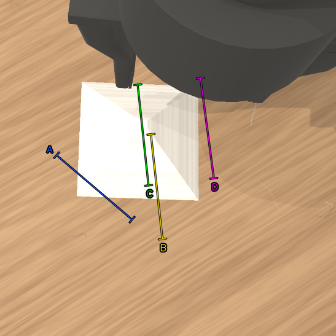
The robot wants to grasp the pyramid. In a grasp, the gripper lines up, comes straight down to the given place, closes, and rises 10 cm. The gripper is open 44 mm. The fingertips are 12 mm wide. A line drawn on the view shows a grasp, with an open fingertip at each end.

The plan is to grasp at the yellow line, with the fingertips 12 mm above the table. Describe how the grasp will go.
A finger hits the pyramid on the way in.
